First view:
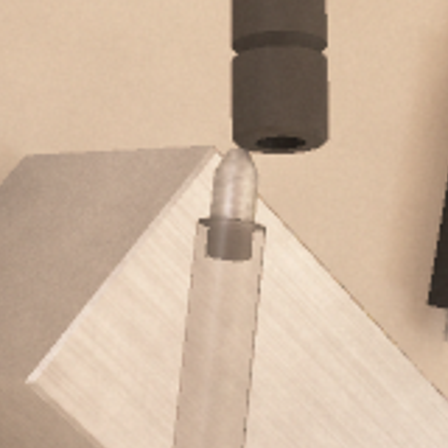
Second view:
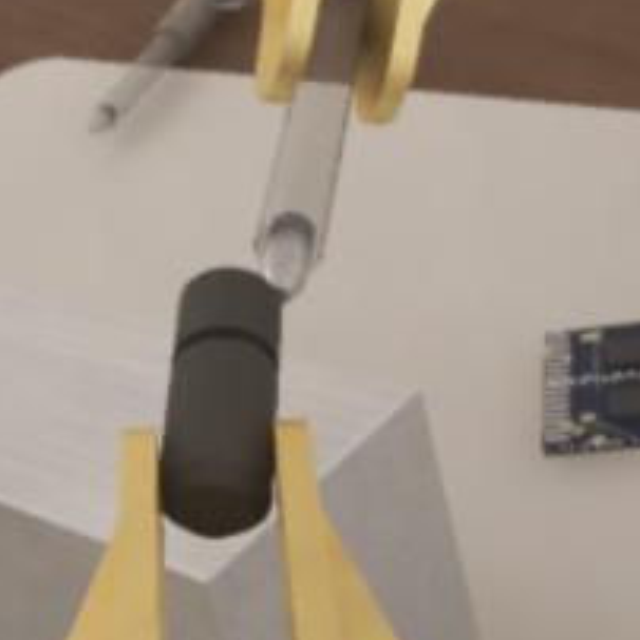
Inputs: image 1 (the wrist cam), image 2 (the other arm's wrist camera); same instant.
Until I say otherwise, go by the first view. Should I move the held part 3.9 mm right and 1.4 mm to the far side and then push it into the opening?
No. Tilt the held part's rear end 6° right, pivoting on its tip. Then make that move, and slide it straight in.
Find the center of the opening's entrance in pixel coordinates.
[280, 143]
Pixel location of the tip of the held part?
[239, 151]
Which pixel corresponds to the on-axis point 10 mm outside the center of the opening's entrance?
[282, 248]
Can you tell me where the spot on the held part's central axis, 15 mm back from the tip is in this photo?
[222, 311]
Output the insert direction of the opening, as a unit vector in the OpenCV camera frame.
[0.00, -0.98, 0.19]
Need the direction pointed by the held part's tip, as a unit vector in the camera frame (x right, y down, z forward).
[0.10, -0.98, 0.17]
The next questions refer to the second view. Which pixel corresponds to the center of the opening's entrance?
[230, 303]
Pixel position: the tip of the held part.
[278, 296]
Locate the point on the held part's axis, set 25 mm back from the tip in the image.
[311, 141]
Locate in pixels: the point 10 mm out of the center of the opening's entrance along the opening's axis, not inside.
[237, 231]
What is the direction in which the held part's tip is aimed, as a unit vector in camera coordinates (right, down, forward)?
[-0.15, 0.55, -0.82]
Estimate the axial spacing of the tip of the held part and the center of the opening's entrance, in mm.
1.1
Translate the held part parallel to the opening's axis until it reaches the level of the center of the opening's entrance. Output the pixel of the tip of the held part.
[278, 304]
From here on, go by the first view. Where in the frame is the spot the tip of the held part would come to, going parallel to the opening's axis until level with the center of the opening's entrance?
[238, 139]
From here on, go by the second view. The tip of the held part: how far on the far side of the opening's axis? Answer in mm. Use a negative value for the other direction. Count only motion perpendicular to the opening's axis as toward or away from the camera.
-0.3
